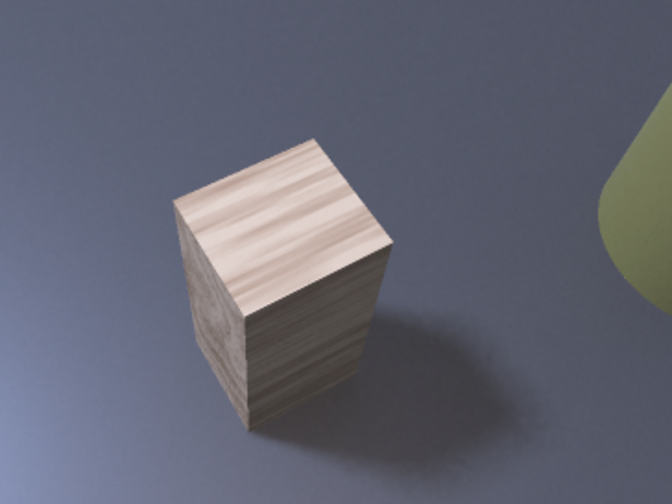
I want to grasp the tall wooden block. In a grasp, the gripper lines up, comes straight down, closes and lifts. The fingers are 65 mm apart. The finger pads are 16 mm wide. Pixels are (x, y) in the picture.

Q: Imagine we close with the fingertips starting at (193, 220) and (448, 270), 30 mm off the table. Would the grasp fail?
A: Yes
